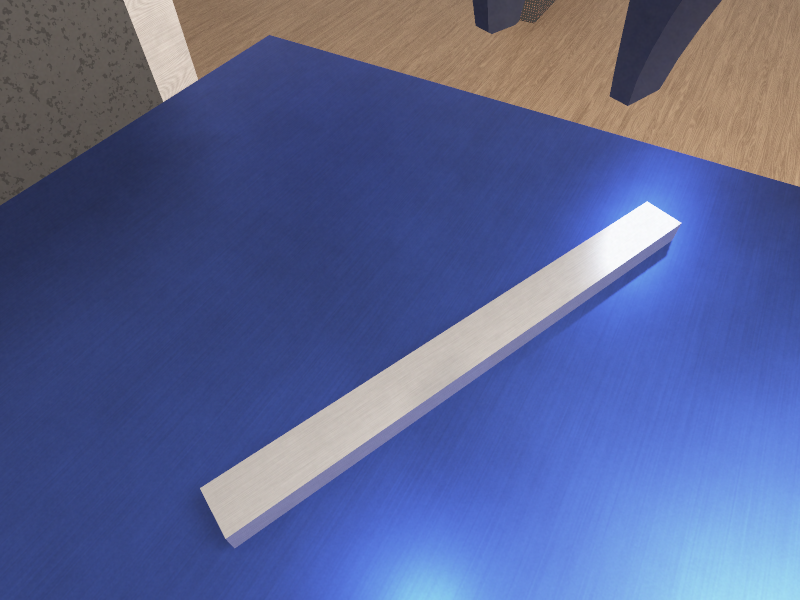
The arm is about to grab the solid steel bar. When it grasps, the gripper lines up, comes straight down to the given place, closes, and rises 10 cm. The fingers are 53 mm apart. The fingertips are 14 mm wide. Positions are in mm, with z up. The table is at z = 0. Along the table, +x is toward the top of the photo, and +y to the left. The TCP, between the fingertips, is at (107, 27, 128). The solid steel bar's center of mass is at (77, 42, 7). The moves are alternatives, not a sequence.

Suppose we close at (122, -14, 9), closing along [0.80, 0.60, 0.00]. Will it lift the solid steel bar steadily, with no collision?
No

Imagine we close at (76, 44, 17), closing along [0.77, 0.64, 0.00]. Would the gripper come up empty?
Yes.

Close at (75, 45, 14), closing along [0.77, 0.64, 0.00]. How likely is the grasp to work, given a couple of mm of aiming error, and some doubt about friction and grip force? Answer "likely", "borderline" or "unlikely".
borderline

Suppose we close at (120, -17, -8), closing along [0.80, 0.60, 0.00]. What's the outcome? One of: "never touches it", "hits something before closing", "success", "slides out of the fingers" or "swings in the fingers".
hits something before closing

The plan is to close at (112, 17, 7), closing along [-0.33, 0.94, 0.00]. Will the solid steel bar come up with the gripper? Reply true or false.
false

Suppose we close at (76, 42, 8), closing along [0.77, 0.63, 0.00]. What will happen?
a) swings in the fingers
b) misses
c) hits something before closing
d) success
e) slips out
d

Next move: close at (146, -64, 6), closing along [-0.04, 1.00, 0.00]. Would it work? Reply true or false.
false

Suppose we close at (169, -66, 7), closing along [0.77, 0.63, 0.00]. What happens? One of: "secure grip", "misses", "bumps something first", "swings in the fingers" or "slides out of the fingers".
swings in the fingers

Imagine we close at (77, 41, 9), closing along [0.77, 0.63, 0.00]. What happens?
It's held firmly, and lifts cleanly.

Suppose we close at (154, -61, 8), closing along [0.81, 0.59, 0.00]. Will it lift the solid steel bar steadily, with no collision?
No
